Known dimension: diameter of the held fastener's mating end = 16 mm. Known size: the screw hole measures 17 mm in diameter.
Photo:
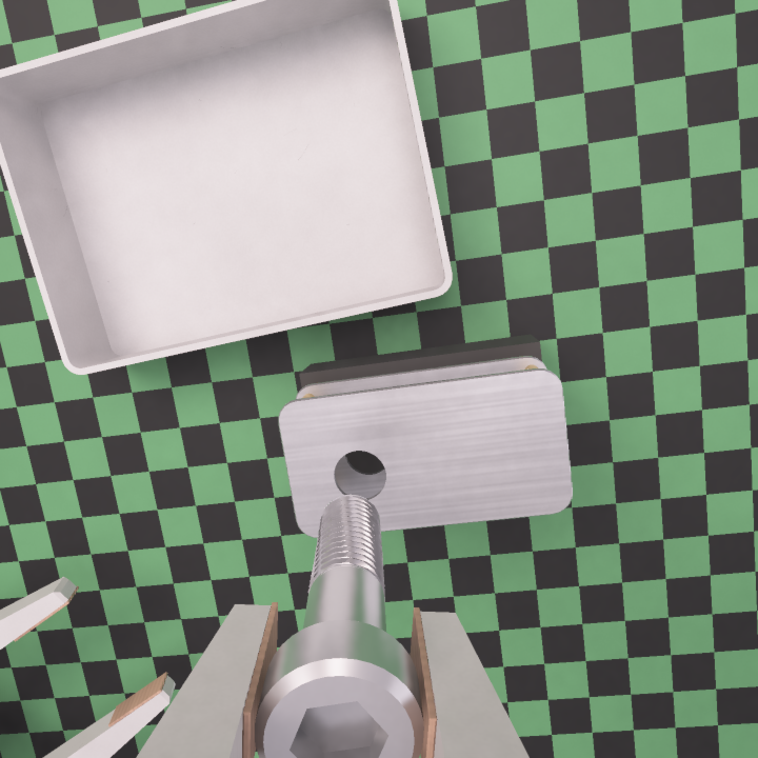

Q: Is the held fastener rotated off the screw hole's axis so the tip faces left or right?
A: Left

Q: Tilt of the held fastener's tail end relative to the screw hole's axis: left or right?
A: Right

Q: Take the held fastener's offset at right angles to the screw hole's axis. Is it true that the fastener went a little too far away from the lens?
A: No

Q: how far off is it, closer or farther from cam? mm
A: closer, 1.4 mm

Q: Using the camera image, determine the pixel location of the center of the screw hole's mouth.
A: (360, 475)

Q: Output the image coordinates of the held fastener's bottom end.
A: (350, 521)

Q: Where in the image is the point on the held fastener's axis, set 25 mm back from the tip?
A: (348, 568)

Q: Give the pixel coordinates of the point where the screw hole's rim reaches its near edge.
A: (367, 452)

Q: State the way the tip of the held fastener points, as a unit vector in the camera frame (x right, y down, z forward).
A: [-0.02, -0.19, 0.98]

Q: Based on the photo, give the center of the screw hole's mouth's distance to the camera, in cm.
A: 20.2 cm

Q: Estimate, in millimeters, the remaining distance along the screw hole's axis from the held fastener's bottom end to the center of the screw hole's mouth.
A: 37.3 mm

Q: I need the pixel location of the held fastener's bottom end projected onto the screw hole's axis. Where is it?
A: (343, 524)

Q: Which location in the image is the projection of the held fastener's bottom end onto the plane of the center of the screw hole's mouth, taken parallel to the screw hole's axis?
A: (365, 473)
